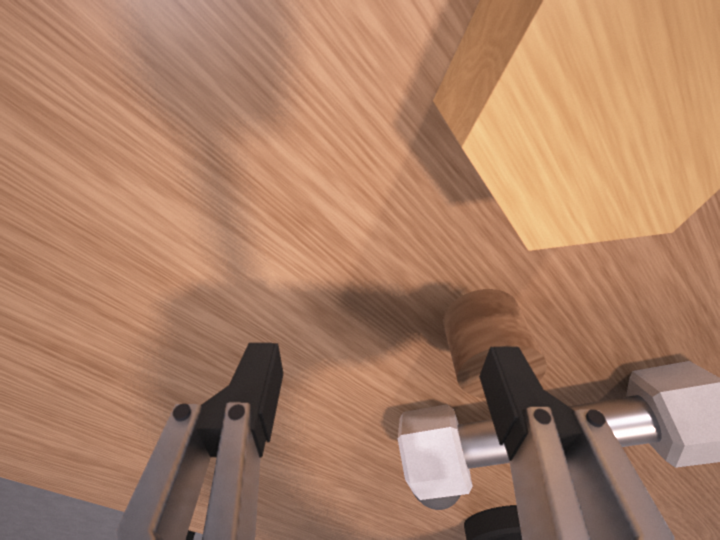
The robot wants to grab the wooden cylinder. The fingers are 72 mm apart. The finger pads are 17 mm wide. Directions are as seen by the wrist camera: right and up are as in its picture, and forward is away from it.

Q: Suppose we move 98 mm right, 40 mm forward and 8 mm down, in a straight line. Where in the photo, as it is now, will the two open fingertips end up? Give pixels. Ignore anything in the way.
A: (511, 353) and (664, 356)

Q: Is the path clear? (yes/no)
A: no

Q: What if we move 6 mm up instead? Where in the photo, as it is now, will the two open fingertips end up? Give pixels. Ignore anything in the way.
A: (281, 341) and (483, 344)

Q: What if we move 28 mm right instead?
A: (359, 358) and (561, 361)

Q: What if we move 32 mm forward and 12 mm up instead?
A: (296, 312) and (459, 315)

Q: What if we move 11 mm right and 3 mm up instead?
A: (313, 349) and (516, 352)

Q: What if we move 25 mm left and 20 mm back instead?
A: (183, 375) and (424, 379)

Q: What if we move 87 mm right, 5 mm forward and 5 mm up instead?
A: (522, 341) and (716, 344)

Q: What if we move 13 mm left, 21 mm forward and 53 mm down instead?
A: (261, 475) and (436, 477)
